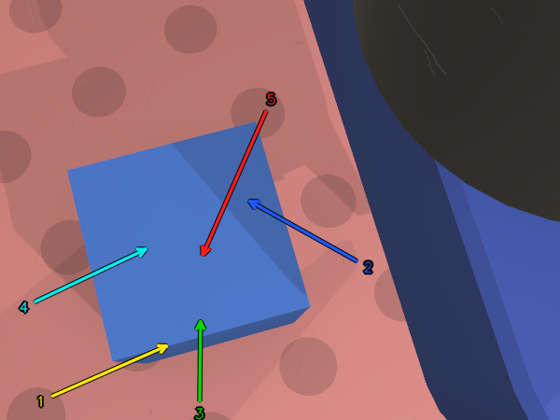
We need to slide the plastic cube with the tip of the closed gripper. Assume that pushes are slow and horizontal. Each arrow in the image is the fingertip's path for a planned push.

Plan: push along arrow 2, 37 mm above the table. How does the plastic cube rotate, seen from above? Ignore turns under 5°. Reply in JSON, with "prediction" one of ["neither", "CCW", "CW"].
{"prediction": "CCW"}
